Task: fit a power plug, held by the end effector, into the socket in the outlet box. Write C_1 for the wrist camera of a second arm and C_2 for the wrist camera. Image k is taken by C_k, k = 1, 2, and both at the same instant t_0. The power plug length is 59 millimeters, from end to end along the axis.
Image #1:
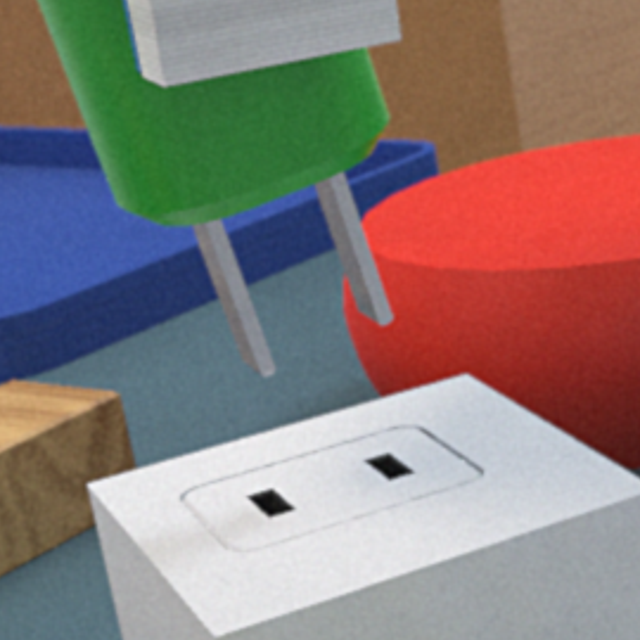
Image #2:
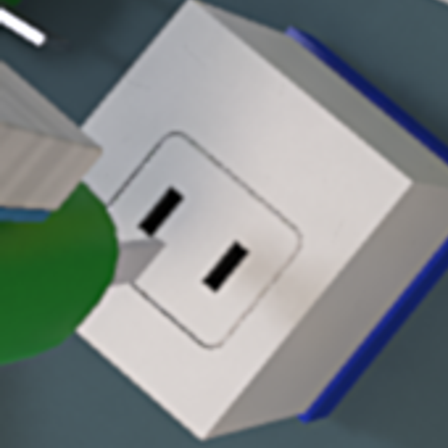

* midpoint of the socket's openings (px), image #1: (330,484)
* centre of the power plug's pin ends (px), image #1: (319,342)
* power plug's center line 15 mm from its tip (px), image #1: (270,206)
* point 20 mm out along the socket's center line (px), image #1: (295,299)
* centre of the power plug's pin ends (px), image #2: (107,229)
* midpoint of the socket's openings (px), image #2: (193,239)
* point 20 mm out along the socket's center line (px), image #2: (84,235)
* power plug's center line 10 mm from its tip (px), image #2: (54,234)
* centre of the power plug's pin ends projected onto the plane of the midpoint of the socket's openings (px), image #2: (186,232)
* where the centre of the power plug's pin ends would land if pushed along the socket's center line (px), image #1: (345,480)

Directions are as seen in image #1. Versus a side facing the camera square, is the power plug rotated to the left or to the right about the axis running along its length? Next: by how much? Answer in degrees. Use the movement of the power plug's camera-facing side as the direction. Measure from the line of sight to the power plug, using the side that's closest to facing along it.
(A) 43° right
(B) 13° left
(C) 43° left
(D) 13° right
D

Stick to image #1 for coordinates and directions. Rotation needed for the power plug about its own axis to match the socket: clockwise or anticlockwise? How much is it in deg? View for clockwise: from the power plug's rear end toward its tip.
0°

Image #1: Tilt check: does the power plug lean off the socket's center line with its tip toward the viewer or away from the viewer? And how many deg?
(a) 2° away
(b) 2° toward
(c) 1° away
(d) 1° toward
a

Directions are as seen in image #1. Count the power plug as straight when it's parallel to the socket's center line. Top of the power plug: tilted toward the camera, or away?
Toward

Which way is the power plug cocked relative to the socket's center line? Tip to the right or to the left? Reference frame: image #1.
right

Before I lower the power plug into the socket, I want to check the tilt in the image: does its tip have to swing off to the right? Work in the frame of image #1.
No
